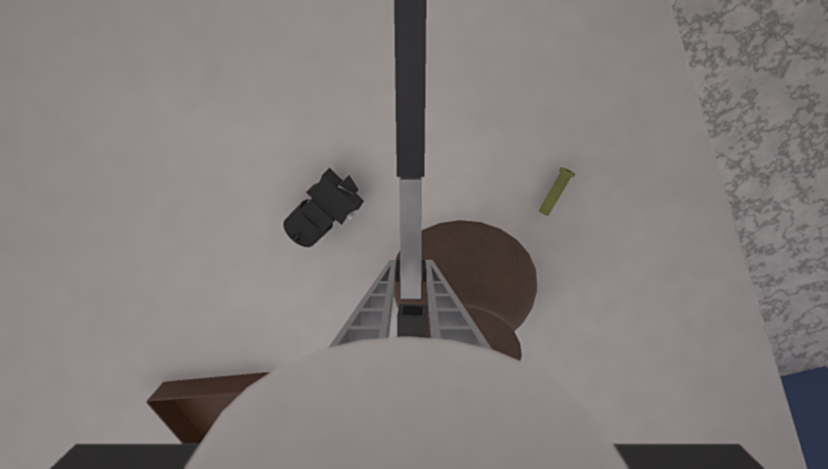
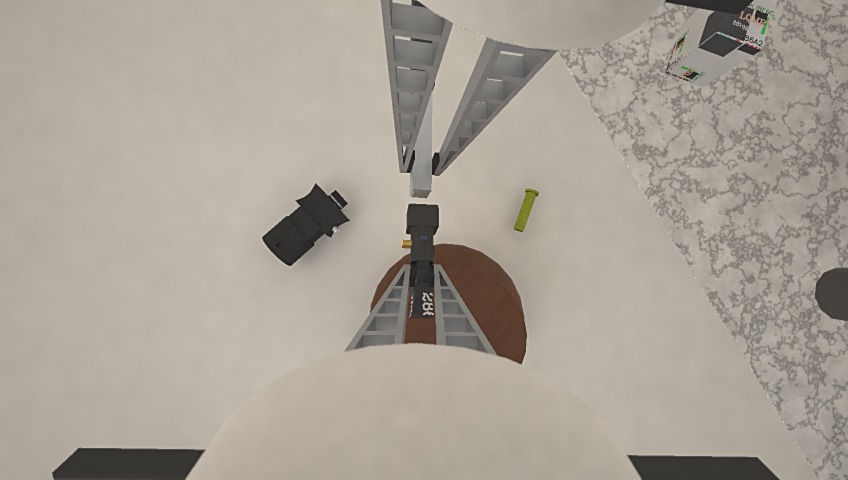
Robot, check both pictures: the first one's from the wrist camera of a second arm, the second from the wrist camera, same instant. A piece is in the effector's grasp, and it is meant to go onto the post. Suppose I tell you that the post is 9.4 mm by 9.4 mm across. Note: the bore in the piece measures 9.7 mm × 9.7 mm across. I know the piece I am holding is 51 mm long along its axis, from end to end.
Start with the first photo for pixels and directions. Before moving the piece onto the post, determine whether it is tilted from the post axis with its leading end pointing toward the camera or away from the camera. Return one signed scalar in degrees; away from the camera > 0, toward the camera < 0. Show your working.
Leading end at (412, 310)
10 mm back along its center line: (412, 328)
If it were straight, that would be at (412, 328)
The difference has a component of 0.6 px toward the camera
At about 1.14 px/mm, that's 0.6 / 1.14 = 0.5 mm
Its rear end leans asin(0.5 / 10) = 3° that way, so its leading end points away from the camera
So: 3
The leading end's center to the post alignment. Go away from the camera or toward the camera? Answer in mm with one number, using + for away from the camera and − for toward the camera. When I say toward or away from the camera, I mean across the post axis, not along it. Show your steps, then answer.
The first photo: leading end at (412, 310), post at (410, 295)
The second photo: leading end at (422, 209), post at (420, 195)
Let g be the gap along the axis, d the offset away from the first photo's camera, and s the offset to the right in the first photo
s ≈ 0.8 mm
In the first photo it looks 7.2 mm out along the axis: 0.88 g - 0.47 d = 7.2
In the second photo it looks 6.8 mm out along the axis: 0.94 g + 0.35 d + 0.06 s = 6.8
Solving: g = 7.6 mm, d = -1.1 mm
So: 1.1
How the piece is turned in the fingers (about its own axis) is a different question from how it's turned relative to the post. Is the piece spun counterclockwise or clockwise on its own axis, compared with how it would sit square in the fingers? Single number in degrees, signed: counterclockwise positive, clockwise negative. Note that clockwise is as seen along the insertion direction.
-6
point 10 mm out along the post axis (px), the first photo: (410, 313)
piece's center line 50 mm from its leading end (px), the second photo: (421, 314)
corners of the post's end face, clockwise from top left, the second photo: (414, 191), (429, 193), (426, 198), (411, 197)
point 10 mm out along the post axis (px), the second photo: (420, 214)
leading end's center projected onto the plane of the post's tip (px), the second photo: (422, 194)
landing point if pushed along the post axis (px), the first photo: (412, 296)
